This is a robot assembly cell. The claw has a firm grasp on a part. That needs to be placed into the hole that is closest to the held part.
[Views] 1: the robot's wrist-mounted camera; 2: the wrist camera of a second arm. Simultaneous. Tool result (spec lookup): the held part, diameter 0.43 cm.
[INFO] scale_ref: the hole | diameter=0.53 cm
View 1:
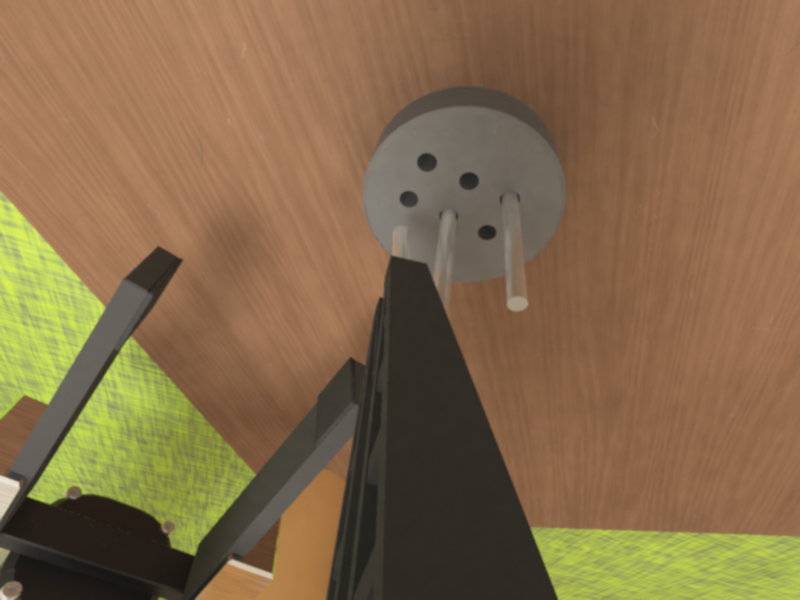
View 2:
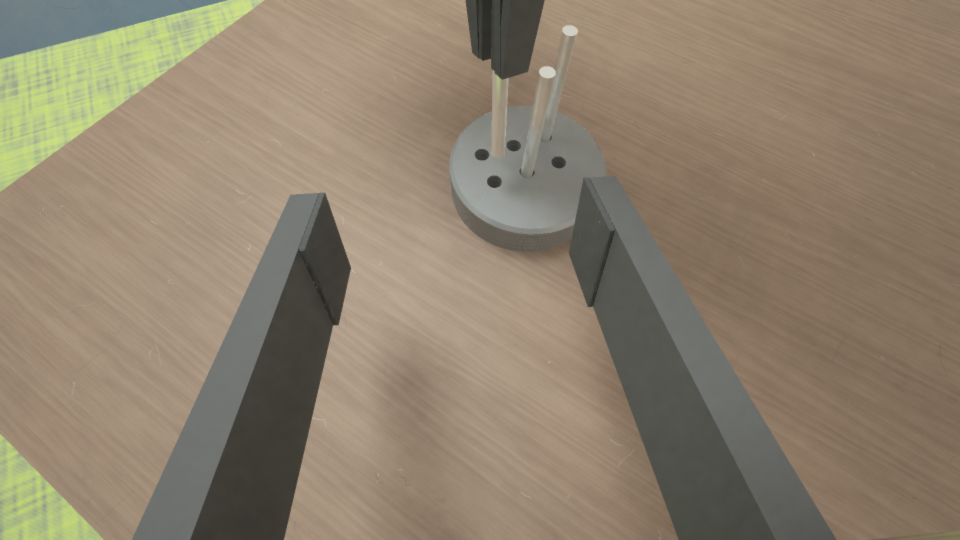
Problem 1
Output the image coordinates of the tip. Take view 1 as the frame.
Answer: (401, 233)
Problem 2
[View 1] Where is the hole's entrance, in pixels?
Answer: (408, 199)
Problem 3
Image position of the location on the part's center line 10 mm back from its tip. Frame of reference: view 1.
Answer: (401, 251)
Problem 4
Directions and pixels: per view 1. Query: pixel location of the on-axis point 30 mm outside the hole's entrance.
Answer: (394, 267)
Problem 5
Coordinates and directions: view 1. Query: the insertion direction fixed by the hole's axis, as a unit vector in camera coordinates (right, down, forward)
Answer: [0.13, -0.68, 0.72]
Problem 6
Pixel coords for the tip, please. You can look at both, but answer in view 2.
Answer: (498, 153)
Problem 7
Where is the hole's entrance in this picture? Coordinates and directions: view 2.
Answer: (494, 181)
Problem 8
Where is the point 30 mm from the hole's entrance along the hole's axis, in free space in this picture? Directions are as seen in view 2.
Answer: (499, 117)
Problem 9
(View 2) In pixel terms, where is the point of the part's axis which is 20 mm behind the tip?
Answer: (500, 92)
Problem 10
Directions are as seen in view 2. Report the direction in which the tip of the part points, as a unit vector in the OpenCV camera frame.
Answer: [0.01, 0.58, 0.81]
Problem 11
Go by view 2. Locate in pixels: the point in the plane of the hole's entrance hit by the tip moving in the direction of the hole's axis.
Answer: (495, 182)
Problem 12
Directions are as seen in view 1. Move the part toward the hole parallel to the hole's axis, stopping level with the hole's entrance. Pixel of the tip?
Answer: (408, 201)
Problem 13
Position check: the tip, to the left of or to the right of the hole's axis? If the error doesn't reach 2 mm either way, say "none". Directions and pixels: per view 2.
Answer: none
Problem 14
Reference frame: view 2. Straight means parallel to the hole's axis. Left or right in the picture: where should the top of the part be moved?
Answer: Right
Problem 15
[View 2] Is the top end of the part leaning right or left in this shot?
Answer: Left.
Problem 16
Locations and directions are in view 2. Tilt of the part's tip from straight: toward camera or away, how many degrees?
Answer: Toward, 13°
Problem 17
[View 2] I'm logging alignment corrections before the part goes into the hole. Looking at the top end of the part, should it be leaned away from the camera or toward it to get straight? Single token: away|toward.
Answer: toward
